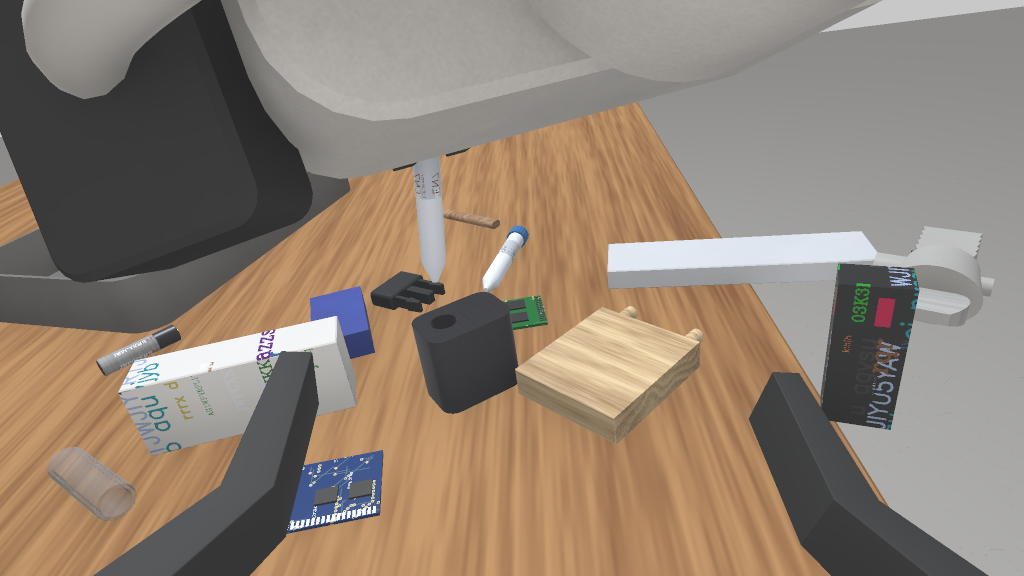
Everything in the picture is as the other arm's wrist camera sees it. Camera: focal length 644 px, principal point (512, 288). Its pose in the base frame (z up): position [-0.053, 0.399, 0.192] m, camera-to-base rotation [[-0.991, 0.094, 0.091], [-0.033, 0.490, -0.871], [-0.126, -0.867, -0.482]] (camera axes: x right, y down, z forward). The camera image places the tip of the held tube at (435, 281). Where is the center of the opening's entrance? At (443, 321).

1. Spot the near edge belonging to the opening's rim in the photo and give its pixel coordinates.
(445, 328)

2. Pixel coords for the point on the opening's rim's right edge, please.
(456, 318)

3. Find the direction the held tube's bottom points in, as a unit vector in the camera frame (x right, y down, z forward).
[0.02, 0.92, 0.38]

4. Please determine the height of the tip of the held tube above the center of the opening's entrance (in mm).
22 mm

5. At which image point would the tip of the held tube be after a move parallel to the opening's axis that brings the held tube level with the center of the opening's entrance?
(444, 323)

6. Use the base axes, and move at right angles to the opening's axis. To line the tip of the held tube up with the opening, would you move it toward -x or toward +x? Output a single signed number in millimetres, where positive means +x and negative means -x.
1

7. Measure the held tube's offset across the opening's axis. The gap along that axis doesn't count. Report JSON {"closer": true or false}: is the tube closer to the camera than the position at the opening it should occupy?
{"closer": true}

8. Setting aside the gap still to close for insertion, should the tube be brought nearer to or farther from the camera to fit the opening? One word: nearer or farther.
farther

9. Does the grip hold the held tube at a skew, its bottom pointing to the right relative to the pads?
No

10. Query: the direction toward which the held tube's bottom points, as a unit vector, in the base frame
[0.10, 0.12, -0.99]

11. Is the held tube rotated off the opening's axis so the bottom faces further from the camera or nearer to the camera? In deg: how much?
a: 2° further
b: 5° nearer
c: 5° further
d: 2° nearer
b

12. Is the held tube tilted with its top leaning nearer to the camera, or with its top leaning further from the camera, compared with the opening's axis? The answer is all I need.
Further

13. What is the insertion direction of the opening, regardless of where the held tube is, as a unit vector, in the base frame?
[0.00, 0.00, -1.00]

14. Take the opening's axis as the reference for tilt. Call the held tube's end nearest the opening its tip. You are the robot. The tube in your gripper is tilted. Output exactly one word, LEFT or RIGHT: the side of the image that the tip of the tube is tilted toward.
LEFT

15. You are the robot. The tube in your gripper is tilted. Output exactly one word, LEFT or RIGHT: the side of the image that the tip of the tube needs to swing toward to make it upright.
RIGHT
